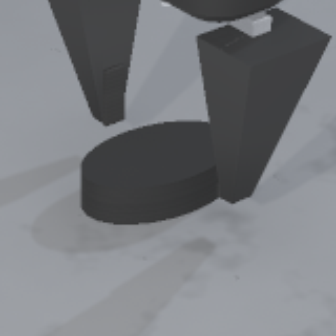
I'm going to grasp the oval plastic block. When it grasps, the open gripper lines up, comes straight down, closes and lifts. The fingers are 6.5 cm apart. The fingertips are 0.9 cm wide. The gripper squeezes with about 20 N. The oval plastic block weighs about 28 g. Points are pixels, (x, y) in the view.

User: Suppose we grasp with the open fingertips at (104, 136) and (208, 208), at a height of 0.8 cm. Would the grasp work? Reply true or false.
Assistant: true
